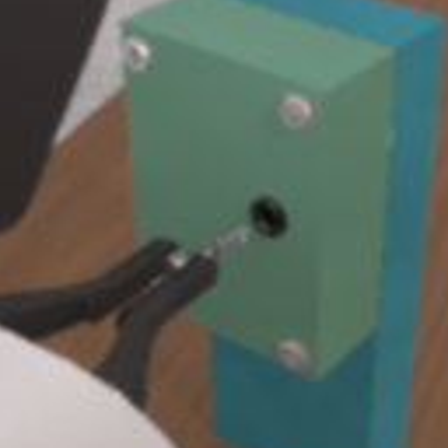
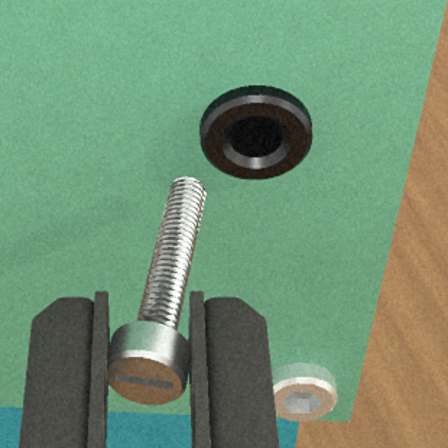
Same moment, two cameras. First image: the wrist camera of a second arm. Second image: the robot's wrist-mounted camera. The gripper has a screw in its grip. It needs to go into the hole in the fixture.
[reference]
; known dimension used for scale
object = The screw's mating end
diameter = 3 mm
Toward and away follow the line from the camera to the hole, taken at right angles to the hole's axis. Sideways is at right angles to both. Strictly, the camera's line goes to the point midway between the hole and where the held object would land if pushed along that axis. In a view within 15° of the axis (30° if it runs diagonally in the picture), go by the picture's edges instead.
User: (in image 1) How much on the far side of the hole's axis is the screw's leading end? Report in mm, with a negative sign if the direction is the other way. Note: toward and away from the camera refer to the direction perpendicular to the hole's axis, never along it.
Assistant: 7

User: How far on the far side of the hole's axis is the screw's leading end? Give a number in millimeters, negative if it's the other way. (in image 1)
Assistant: 7

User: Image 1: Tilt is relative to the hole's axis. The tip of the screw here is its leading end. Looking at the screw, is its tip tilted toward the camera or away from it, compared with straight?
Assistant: toward

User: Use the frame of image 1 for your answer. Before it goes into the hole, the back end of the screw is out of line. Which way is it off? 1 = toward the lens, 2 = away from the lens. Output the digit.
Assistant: 2
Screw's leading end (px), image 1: (244, 232)
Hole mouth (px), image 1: (265, 219)
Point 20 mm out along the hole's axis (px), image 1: (199, 266)
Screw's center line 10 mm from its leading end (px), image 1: (207, 252)
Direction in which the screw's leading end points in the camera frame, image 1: [0.67, -0.38, 0.63]
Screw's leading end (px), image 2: (188, 189)
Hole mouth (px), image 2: (256, 142)
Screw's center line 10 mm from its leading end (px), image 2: (166, 281)
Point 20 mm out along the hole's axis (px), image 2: (268, 348)
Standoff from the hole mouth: 0 mm
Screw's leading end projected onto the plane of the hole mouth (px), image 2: (188, 186)
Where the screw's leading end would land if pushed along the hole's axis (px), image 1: (246, 231)
